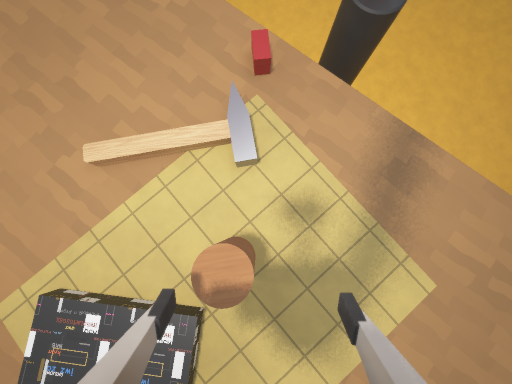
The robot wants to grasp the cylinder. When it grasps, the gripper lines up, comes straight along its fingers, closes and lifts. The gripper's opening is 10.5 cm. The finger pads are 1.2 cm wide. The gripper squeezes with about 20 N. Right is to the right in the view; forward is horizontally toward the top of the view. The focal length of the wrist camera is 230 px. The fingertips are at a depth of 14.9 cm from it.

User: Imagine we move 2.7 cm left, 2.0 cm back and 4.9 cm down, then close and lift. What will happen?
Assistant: It slips out as the fingers close.
